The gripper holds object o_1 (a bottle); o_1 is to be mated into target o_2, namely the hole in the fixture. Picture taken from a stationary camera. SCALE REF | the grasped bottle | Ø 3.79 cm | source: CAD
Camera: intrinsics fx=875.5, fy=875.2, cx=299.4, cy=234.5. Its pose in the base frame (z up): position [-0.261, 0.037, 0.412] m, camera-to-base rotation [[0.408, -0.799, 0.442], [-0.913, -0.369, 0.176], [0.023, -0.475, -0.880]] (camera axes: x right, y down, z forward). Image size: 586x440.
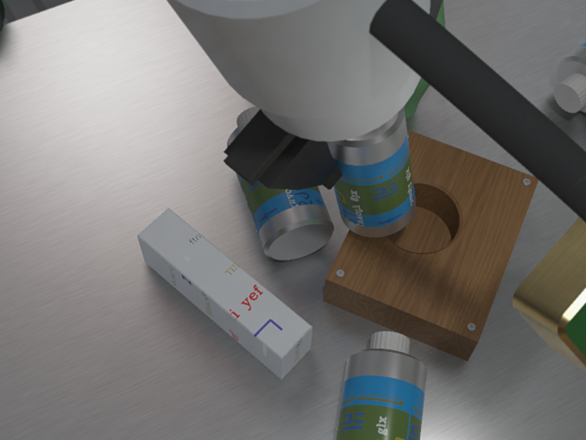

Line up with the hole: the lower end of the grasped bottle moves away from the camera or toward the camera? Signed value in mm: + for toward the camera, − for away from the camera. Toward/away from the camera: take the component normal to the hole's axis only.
-7
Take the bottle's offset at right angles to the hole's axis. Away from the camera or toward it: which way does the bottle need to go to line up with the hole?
away
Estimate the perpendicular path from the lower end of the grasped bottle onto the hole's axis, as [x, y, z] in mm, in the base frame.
[10.5, -19.8, 0.0]
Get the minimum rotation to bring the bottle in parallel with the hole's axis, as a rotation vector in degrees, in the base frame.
[14, -2, 0]
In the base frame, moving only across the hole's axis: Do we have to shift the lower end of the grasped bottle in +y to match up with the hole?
no
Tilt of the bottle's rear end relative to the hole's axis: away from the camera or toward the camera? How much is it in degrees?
away, 5°
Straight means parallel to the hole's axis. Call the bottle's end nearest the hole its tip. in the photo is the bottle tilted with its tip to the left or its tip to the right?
right
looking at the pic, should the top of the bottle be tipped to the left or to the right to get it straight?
right
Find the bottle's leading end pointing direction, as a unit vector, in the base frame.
[-0.04, -0.24, -0.97]
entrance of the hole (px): (419, 215)
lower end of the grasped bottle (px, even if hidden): (378, 208)
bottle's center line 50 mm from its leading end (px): (365, 141)
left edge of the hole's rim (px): (380, 206)
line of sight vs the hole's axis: 31°
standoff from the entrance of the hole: 9 mm
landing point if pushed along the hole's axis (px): (376, 217)
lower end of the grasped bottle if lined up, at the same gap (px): (422, 206)
